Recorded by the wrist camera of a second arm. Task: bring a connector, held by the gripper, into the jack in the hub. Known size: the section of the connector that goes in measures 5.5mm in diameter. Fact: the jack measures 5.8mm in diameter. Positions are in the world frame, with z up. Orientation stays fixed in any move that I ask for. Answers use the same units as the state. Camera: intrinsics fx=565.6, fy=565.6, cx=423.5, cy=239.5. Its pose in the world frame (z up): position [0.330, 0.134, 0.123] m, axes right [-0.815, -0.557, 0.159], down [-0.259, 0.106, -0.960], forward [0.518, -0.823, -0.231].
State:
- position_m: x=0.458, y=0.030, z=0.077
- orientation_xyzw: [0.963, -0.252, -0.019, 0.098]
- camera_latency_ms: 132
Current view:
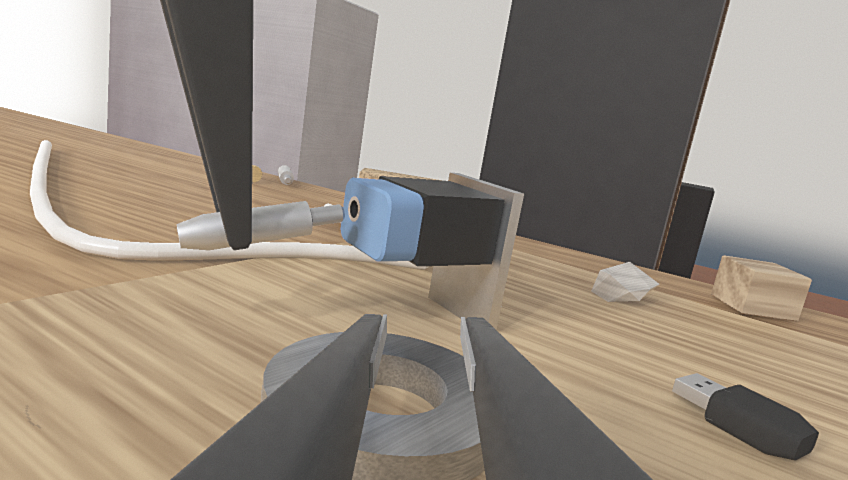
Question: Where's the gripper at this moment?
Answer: x=0.458, y=0.030, z=0.077

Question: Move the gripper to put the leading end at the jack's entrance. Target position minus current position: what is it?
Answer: x=0.003, y=-0.009, z=0.000
